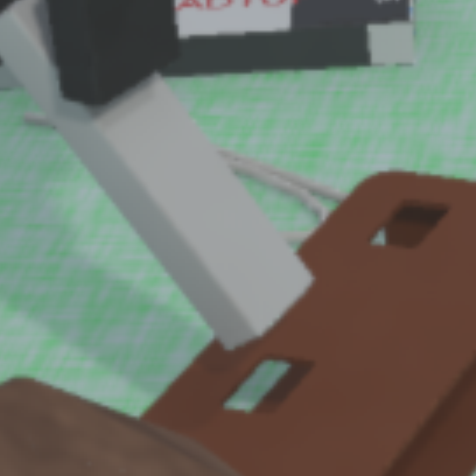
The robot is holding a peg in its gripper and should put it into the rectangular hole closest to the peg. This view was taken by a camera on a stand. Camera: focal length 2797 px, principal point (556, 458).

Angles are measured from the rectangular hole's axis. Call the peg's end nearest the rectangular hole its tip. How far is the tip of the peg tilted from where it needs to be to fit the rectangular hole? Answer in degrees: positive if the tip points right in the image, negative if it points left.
+30°
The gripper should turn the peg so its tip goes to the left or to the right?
So the tip goes to the left.
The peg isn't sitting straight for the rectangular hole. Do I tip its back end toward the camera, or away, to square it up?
Toward
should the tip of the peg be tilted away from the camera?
yes
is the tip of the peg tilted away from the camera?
no
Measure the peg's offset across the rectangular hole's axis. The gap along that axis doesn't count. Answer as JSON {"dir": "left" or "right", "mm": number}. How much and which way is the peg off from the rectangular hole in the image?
{"dir": "right", "mm": 2.4}
